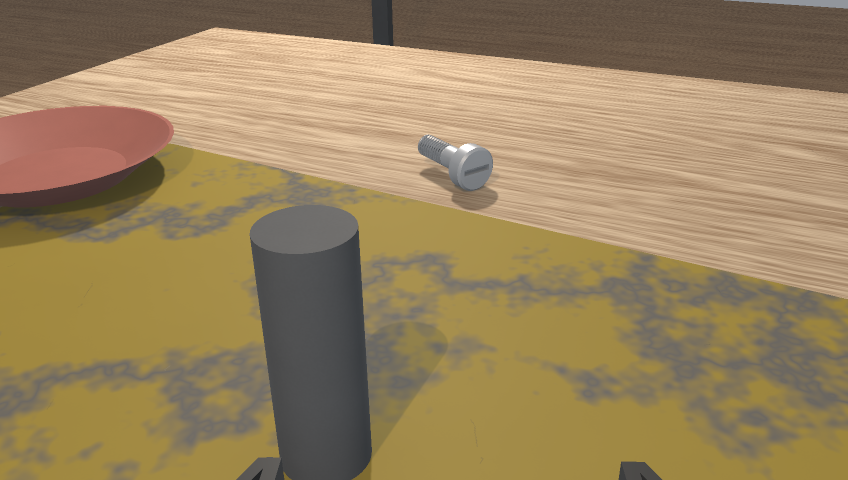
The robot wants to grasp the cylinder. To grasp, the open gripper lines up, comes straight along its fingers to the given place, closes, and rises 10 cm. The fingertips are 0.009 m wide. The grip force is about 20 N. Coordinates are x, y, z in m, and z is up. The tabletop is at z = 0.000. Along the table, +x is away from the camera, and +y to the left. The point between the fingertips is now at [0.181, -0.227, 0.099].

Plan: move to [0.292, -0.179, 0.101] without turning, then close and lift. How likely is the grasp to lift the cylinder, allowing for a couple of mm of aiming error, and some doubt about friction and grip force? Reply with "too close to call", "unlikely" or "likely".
too close to call

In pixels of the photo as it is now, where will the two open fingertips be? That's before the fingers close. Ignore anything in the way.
[193, 223] and [398, 223]

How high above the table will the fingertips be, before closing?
0.101 m

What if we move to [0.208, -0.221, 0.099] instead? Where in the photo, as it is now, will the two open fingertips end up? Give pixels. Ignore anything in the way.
[276, 391] and [567, 394]

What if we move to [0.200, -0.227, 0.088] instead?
[300, 451] and [596, 454]

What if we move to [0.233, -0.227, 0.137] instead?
[302, 198] and [587, 198]

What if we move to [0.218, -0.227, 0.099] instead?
[307, 363] and [585, 366]

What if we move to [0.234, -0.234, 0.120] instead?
[338, 258] and [611, 259]
